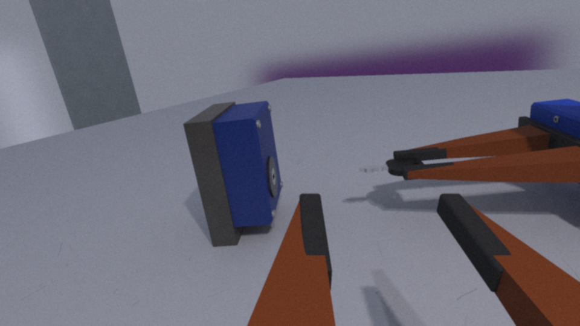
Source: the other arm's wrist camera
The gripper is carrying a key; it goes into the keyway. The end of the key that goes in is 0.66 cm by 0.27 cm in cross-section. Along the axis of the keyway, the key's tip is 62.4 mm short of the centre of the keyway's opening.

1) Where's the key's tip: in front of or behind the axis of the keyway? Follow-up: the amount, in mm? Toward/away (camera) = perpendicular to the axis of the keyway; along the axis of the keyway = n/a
Unclear from this view: probably between 4.0 mm in front and 13.0 mm behind. I'd look again from closer, or from another side.

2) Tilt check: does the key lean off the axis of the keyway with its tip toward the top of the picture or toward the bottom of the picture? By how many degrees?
up, 1 degree

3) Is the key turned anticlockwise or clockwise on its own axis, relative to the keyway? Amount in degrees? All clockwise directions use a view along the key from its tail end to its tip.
Can't tell exactly from this view: probably between 36 degrees clockwise and 14 degrees anticlockwise. A closer look or another angle would help.
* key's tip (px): (359, 169)
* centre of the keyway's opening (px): (273, 176)
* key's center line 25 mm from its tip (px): (395, 167)
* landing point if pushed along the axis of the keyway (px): (273, 177)
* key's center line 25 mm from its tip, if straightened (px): (395, 166)
